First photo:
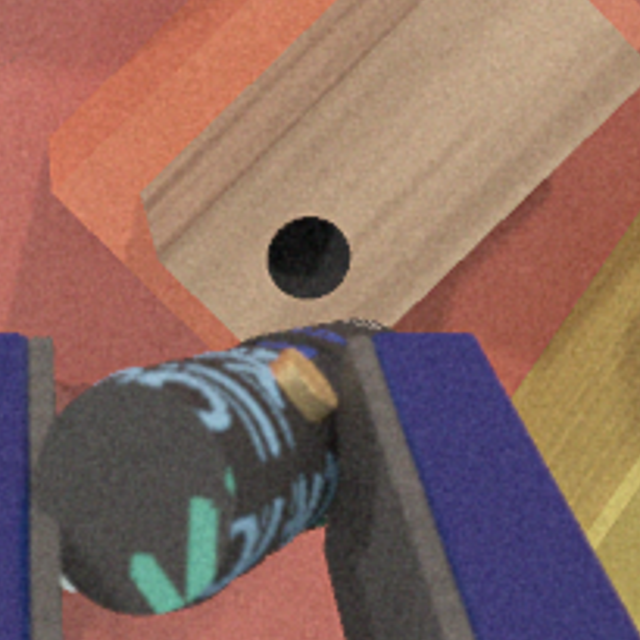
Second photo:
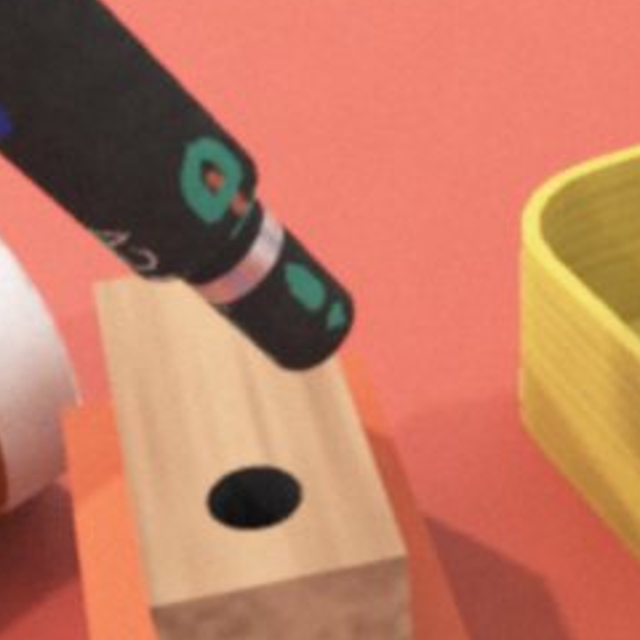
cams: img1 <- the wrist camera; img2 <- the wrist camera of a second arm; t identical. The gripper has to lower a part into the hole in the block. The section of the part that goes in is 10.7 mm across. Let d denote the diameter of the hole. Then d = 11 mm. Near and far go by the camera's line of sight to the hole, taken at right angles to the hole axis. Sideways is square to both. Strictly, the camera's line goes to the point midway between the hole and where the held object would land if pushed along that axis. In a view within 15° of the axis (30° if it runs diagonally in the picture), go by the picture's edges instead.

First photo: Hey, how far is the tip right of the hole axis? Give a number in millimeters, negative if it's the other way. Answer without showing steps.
1.9
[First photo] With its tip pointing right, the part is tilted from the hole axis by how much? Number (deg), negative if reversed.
12
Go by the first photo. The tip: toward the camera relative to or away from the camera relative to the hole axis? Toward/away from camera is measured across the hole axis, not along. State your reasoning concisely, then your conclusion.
The first photo: tip at (397, 382), hole at (308, 258)
The second photo: tip at (314, 330), hole at (254, 497)
Let g be the gap along the axis, d the offset away from the first photo's camera, and s the offset to the right in the first photo
s ≈ 1.9 mm
In the first photo it looks 16.4 mm out along the axis: 0.4 g + 0.92 d - 0.01 s = 16.4
In the second photo it looks 16.1 mm out along the axis: 0.75 g - 0.13 d + 0.65 s = 16.1
Solving: g = 21.3 mm, d = 8.6 mm
=> away
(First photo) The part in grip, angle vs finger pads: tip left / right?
right
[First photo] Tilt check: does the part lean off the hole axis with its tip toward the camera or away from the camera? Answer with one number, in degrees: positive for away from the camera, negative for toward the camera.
30
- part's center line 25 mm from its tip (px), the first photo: (349, 403)
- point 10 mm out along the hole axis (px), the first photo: (325, 288)
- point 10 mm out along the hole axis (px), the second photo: (243, 428)
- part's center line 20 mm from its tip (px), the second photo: (191, 212)
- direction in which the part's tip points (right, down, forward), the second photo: [0.55, 0.44, 0.71]
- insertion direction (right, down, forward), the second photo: [0.06, 0.71, 0.70]
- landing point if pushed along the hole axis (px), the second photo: (331, 484)
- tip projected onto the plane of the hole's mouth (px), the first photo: (353, 306)
